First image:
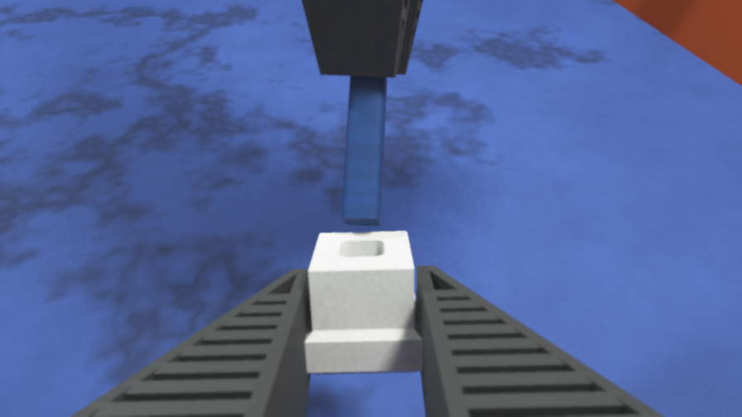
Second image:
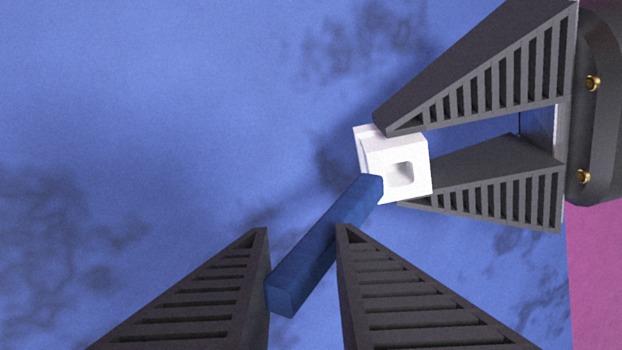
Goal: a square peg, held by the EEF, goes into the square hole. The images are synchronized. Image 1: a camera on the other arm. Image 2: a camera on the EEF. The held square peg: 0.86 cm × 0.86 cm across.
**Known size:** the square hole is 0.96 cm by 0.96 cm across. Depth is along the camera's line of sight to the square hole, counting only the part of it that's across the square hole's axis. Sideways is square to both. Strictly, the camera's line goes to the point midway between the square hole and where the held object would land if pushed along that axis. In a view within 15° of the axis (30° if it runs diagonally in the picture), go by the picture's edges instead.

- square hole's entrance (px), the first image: (362, 248)
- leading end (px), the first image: (361, 221)
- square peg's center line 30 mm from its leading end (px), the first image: (367, 102)
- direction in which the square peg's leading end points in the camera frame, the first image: [-0.05, 0.97, -0.23]
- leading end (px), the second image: (372, 185)
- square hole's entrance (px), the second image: (400, 174)
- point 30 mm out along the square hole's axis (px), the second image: (424, 224)
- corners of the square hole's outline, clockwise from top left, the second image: (384, 165), (412, 159), (415, 183), (388, 189)
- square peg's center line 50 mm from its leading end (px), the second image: (295, 277)
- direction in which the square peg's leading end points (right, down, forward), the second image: [0.49, -0.43, 0.76]
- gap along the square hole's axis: 2.5 mm
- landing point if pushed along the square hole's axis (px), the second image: (370, 181)
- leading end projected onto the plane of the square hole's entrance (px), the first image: (361, 231)
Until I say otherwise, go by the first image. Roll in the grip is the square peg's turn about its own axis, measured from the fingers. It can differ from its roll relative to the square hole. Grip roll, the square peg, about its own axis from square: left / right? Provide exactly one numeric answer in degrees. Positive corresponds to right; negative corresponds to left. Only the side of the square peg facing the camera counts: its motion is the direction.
5
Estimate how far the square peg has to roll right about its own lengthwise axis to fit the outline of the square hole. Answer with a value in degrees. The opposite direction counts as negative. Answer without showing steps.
6
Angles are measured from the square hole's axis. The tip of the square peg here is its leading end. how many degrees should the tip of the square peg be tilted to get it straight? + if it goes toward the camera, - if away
-30°
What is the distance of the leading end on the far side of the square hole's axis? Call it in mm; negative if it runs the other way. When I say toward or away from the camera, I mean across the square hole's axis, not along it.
10.2
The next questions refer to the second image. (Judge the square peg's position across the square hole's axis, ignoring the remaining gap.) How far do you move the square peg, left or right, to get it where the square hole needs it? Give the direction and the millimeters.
10.0 mm right
